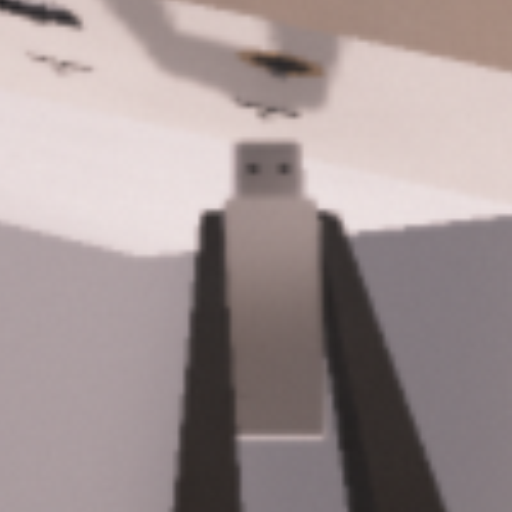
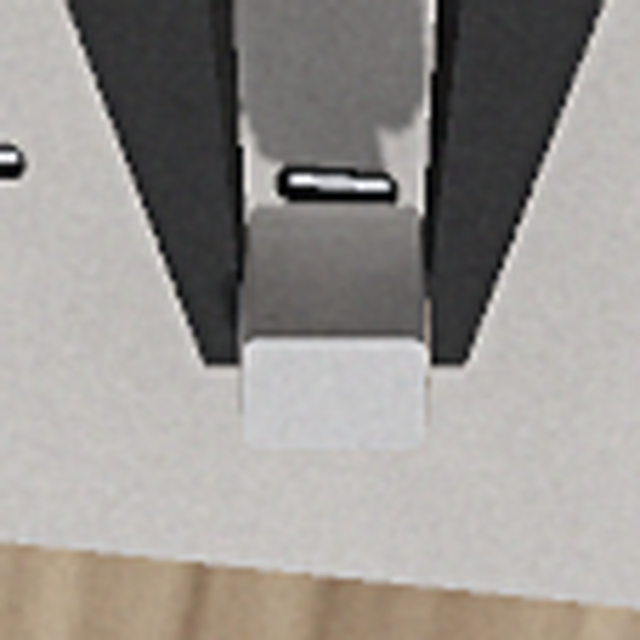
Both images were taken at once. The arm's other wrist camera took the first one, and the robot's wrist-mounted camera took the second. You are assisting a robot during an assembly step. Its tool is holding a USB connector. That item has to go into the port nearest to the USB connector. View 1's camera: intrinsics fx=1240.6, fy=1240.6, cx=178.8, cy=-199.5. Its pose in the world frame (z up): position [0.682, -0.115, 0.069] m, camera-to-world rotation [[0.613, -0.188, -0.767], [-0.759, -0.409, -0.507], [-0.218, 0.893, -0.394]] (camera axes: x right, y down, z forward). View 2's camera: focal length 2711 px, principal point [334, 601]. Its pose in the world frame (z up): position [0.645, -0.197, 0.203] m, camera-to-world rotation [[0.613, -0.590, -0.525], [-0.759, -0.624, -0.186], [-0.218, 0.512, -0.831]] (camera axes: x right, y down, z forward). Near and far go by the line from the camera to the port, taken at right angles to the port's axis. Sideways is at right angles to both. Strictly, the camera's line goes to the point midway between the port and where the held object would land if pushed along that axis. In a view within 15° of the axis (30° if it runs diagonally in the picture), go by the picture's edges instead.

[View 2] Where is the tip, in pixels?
[334, 219]
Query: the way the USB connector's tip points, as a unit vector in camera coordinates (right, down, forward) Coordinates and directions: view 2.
[0.00, -0.44, 0.90]
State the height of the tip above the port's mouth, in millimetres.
3.7
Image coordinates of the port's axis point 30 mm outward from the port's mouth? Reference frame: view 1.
[215, 381]
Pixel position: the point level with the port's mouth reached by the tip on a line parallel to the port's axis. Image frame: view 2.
[346, 197]
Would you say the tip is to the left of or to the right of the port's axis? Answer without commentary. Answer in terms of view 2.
right
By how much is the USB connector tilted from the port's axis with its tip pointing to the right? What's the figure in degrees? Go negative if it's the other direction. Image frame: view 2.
-9
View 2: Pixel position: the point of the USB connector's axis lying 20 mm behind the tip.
[334, 325]
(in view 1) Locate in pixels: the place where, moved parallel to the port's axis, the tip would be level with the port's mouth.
[272, 111]
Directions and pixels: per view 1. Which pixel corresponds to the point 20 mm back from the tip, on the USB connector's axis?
[273, 325]
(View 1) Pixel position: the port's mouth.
[267, 109]
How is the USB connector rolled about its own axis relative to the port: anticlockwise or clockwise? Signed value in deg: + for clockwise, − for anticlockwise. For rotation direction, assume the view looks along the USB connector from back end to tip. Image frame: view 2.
0
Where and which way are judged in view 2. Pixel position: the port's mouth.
[336, 187]
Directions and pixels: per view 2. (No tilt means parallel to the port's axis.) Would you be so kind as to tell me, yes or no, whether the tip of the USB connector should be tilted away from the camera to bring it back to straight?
No
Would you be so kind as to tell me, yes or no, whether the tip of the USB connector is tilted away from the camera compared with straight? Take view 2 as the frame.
Yes
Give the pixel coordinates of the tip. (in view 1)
[266, 142]
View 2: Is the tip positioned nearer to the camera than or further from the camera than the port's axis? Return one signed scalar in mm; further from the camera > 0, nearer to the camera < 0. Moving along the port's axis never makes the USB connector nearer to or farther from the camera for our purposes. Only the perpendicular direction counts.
0.3
